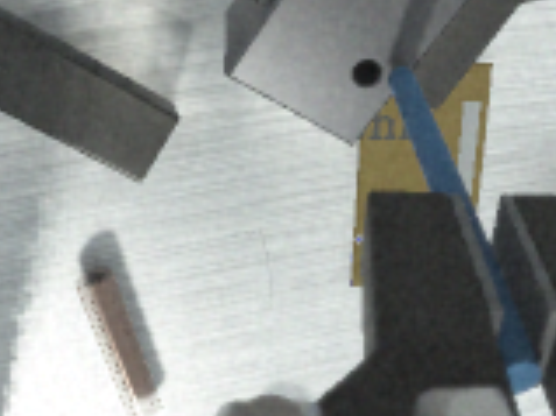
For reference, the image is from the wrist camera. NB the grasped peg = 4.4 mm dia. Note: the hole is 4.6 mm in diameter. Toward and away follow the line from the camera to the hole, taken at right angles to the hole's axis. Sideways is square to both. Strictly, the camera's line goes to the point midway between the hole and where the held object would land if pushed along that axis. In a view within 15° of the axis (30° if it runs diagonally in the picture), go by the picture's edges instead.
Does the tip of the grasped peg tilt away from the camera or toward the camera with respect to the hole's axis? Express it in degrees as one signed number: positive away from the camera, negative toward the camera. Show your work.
Tip at [401, 79]
50 mm back along its center line: [480, 274]
If it were straight, that would be at [480, 274]
The difference has a component of 0.0 px toward the camera
At about 6.78 px/mm, that's 0.0 / 6.78 = 0.0 mm
Its back end leans asin(0.0 / 50) = 0° that way
So: 0
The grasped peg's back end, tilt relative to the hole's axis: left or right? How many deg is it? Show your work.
Tip at [401, 79]
50 mm back along its center line: [480, 274]
If it were straight, that would be at [480, 274]
The difference has a component of 0.0 px right
At about 9.04 px/mm, that's 0.0 / 9.04 = 0.0 mm
Its back end leans asin(0.0 / 50) = 0° that way
So: 0°
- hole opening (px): [367, 73]
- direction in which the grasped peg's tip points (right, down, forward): [-0.04, -0.63, 0.77]
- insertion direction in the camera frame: [-0.04, -0.63, 0.77]
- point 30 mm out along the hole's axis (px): [399, 167]
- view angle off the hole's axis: 26°
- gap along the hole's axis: 3.1 mm
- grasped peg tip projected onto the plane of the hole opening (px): [397, 71]
